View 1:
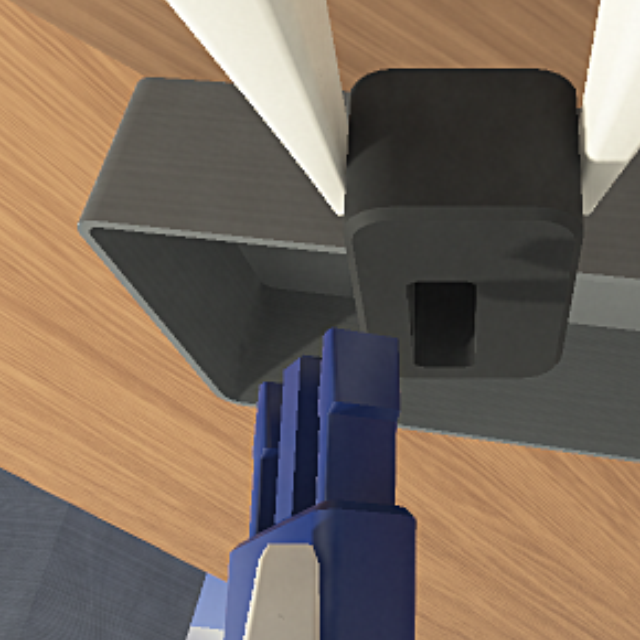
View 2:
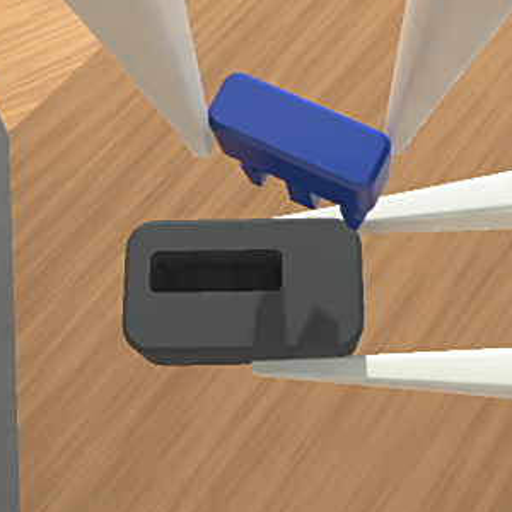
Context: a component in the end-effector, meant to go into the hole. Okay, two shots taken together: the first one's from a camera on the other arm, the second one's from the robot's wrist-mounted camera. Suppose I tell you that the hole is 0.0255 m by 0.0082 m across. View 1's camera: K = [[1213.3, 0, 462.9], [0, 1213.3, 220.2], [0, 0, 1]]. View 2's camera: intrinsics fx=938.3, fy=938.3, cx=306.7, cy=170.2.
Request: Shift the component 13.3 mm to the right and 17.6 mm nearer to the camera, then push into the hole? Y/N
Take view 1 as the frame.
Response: No. That move goes the wrong way. Swing the component's rear end 5° nearer to the camera, pivoting on its leading end. Turn it 27° anticlockwise, as seen from its rear end. Move the component 13.3 mm to the right and 17.6 mm further from the camera. Then push it straight in.
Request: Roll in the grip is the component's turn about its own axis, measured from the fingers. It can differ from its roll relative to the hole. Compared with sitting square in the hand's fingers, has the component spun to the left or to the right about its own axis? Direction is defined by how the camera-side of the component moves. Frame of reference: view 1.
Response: Right
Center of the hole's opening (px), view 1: (443, 327)
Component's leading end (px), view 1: (325, 364)
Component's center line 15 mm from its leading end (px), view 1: (318, 507)
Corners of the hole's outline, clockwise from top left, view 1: (406, 281), (477, 281), (475, 367), (414, 367)
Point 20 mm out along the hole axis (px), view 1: (442, 485)
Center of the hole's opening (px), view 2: (216, 270)
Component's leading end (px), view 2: (311, 189)
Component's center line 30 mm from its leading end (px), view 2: (297, 130)
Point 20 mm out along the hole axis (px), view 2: (206, 244)
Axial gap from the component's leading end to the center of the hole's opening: 12.5 mm
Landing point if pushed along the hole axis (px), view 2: (311, 208)
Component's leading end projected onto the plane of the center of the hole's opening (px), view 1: (331, 258)
